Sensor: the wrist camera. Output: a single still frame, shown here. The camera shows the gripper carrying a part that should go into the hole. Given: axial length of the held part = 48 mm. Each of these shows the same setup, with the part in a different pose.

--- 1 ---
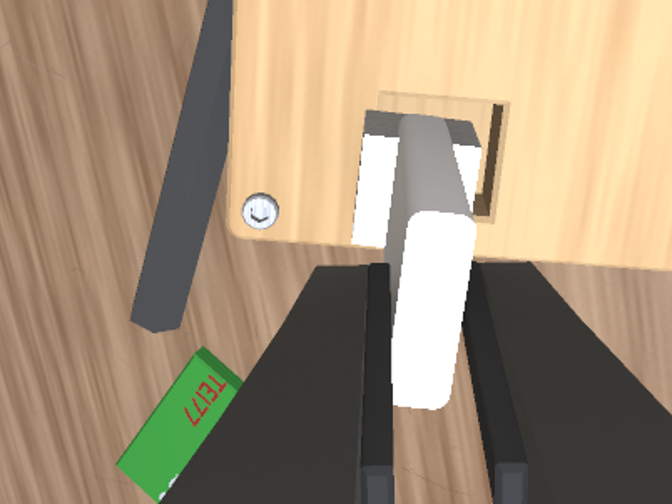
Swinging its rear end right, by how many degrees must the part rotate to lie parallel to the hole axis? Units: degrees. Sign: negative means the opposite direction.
-0.3
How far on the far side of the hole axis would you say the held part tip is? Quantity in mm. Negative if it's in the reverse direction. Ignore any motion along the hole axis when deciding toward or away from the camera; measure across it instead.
0.1
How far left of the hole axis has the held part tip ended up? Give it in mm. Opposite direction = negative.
4.1
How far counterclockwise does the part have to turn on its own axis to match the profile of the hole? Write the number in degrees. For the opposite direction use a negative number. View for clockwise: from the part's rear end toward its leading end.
1.9
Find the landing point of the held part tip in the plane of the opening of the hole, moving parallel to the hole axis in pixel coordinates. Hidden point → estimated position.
[411, 163]
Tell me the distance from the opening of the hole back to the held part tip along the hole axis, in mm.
0.2 mm

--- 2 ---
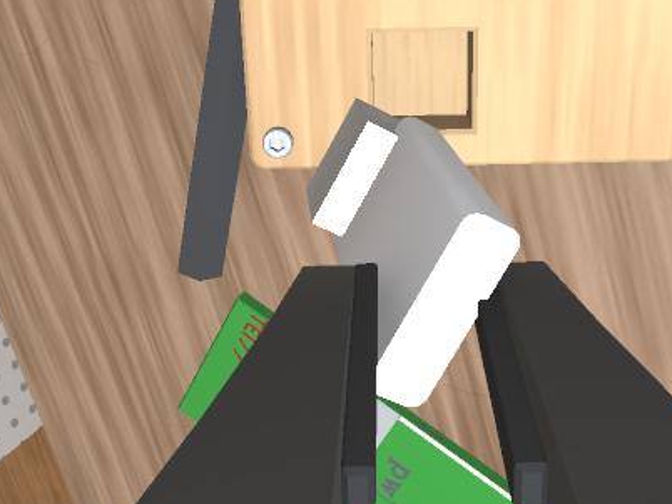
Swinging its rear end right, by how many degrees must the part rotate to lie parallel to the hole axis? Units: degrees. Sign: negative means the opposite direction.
-8.6
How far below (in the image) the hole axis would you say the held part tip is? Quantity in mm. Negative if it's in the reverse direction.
6.7
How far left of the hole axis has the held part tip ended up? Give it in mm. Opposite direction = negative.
8.2
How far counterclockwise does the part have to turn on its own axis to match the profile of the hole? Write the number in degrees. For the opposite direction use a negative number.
30.2
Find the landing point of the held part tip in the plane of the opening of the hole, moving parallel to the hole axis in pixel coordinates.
[377, 118]
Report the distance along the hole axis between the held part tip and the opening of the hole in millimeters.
Unclear when looking along the axis: probably 20 to 36 mm. A side view would help.

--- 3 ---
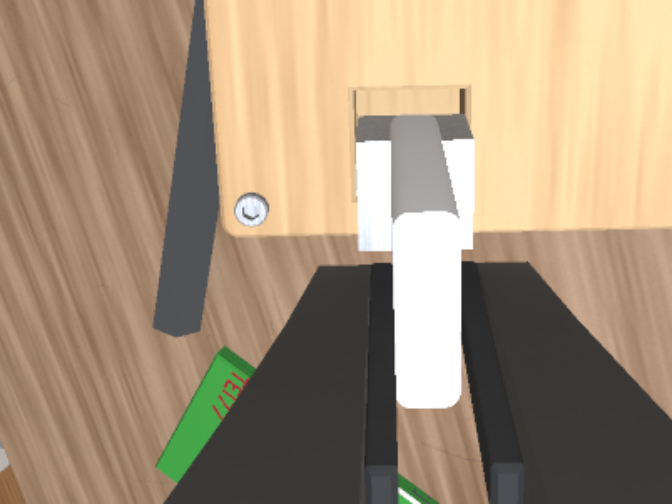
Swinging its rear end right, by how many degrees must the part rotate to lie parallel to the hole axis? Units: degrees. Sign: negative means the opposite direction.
0.0
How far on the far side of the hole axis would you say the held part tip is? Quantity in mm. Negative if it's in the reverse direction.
0.0
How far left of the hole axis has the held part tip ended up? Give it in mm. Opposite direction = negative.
0.0
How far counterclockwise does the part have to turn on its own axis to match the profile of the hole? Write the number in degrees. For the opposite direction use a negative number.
0.0
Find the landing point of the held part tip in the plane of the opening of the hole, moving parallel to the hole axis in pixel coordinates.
[410, 144]
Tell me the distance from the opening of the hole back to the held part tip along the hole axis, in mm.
10.1 mm

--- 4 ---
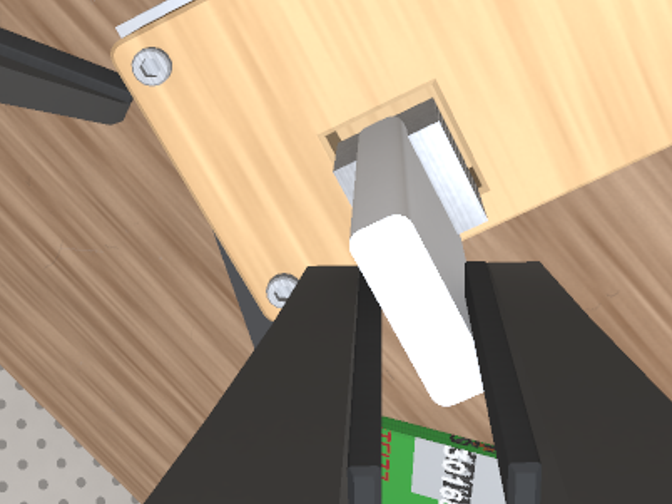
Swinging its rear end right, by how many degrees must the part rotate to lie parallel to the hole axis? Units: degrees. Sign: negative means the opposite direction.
-0.2
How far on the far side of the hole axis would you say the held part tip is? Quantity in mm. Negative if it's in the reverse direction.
0.0
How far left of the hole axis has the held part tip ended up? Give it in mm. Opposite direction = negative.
-0.6
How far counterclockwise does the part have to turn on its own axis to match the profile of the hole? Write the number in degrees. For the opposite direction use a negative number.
0.0
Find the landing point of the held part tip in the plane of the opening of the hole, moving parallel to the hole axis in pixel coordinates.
[408, 162]
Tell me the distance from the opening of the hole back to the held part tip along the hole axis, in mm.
0.5 mm

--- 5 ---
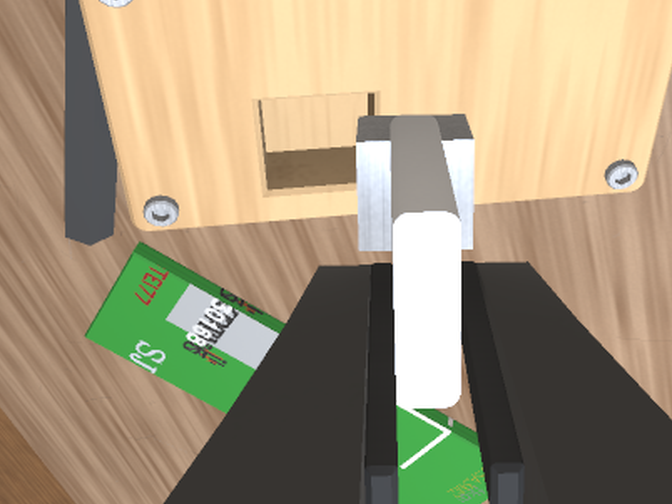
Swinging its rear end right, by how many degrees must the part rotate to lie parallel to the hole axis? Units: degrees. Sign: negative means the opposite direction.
4.1
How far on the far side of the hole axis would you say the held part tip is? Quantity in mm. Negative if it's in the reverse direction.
-0.8
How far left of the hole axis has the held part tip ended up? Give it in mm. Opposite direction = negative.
-14.0
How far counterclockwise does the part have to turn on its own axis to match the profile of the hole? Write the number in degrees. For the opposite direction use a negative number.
0.0
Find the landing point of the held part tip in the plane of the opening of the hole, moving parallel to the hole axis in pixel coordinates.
[403, 127]
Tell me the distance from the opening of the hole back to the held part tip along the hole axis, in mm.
9.7 mm
